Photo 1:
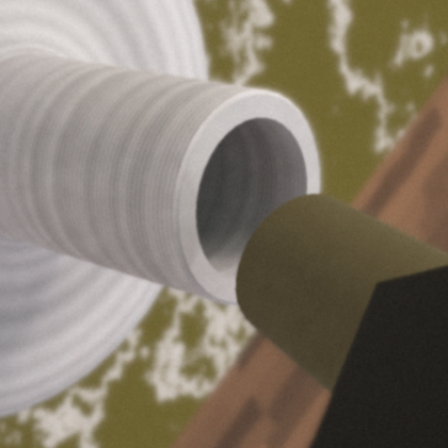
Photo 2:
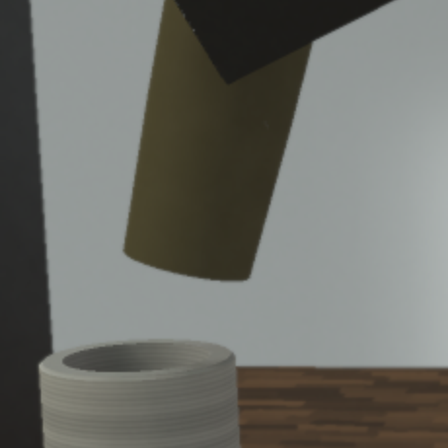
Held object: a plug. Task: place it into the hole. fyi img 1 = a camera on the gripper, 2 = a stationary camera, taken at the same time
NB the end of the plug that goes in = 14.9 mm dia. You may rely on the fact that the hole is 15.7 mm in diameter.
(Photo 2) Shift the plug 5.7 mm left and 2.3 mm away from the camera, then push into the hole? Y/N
No. Swing the plug's tail end 15° left and 3° away from the camera, pivoting on its tip. Then make that move, and slide it straight in.
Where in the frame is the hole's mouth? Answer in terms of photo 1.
(254, 200)
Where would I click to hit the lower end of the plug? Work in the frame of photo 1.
(298, 265)
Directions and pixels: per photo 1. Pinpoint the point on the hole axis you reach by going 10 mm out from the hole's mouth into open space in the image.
(337, 220)
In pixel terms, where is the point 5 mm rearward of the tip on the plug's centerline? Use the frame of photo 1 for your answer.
(334, 289)
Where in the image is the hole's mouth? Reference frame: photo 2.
(136, 357)
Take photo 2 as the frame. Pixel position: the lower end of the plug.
(186, 263)
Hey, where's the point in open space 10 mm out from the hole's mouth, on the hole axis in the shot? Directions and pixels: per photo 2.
(130, 263)
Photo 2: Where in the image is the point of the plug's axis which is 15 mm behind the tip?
(216, 121)
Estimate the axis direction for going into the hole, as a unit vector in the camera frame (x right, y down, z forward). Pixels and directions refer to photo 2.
[0.08, 0.99, 0.14]
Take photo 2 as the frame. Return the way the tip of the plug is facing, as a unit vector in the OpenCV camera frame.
[-0.17, 0.96, 0.22]
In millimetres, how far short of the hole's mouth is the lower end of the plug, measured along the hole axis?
10.0 mm
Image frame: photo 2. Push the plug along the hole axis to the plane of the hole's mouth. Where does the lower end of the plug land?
(191, 358)
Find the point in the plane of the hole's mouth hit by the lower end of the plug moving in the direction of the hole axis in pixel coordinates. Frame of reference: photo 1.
(214, 242)
